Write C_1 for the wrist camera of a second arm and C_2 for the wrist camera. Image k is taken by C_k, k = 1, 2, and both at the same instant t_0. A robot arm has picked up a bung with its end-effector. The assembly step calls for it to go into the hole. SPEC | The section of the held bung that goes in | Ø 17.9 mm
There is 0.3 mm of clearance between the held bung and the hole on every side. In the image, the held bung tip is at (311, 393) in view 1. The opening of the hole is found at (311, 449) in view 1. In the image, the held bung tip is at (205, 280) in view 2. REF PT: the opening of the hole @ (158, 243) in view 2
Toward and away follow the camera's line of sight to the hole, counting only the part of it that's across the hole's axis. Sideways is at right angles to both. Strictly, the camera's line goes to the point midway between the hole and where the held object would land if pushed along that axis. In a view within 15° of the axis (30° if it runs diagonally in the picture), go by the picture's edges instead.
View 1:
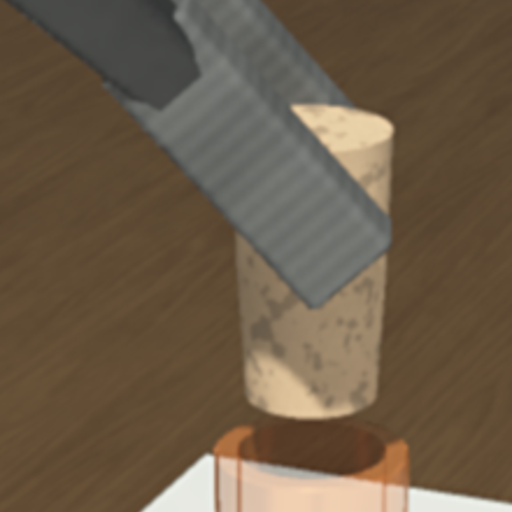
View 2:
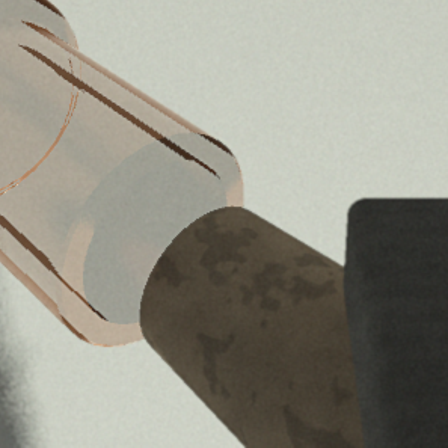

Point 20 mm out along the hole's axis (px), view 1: (312, 296)
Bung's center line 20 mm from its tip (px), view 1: (311, 237)
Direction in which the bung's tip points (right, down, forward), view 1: [-0.02, 0.89, 0.46]
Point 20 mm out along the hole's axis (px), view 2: (295, 351)
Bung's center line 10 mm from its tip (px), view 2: (275, 337)
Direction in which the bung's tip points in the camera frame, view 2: [-0.67, -0.33, 0.67]
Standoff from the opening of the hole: 7.5 mm
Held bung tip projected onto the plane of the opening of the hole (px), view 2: (158, 243)
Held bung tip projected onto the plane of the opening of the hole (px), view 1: (310, 449)
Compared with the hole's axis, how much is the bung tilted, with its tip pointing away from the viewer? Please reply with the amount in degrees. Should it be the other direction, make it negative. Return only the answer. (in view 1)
0
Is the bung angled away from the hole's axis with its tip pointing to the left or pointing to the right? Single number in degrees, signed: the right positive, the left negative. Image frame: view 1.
0
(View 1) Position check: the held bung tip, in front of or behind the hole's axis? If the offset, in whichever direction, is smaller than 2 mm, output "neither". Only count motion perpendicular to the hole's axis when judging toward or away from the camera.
neither
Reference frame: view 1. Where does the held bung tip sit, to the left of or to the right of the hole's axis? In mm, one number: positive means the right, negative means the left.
-0.1
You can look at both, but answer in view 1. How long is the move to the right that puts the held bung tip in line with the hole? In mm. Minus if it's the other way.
0.1
